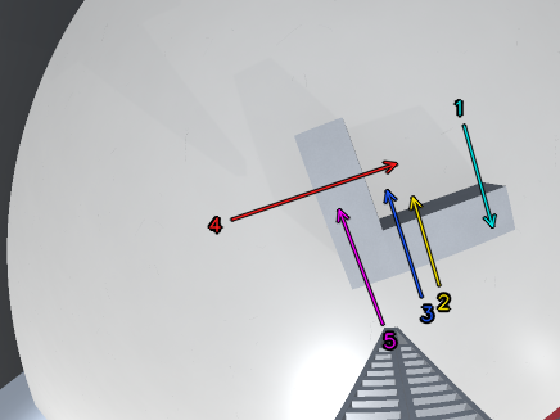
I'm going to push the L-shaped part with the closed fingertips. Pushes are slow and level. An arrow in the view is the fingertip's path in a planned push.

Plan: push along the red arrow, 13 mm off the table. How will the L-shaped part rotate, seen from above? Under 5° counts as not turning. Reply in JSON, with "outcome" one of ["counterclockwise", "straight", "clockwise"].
{"outcome": "clockwise"}
